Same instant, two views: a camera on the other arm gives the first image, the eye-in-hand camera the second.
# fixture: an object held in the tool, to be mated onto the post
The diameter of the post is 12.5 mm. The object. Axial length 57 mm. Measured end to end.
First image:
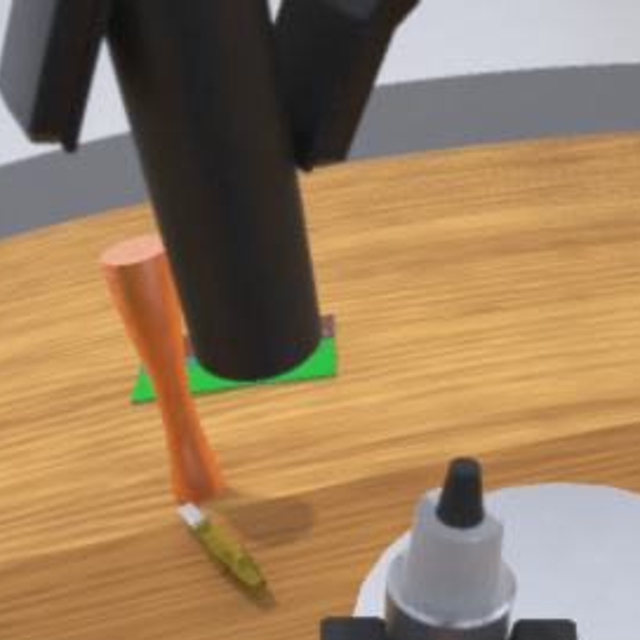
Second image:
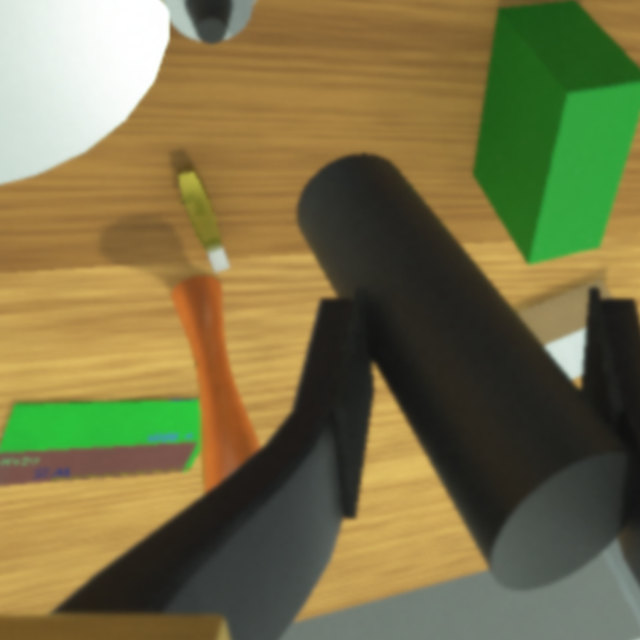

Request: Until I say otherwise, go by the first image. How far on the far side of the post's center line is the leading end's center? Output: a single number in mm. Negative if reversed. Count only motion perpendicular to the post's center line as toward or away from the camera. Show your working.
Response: The first image: leading end at (257, 340), post at (465, 465)
The second image: leading end at (351, 203), post at (211, 31)
Let g be the gap along the axis, d the offset away from the first image's camera, and s the offset to the right in the first image
s ≈ -25.8 mm
In the first image it looks 13.3 mm out along the axis: 0.81 g + 0.58 d + 0.08 s = 13.3
In the second image it looks 25.1 mm out along the axis: 0.47 g + 0.8 d - 0.37 s = 25.1
Solving: g = 8.7 mm, d = 14.3 mm
Answer: 14.3

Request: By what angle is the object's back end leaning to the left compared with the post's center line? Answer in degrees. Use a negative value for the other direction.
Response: 6

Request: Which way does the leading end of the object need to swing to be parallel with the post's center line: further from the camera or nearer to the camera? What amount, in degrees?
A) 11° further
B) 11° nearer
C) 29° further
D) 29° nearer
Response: B
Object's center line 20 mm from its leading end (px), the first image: (229, 209)
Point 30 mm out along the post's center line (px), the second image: (223, 173)
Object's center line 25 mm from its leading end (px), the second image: (423, 307)
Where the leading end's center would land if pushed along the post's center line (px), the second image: (342, 166)
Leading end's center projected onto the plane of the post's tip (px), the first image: (260, 397)
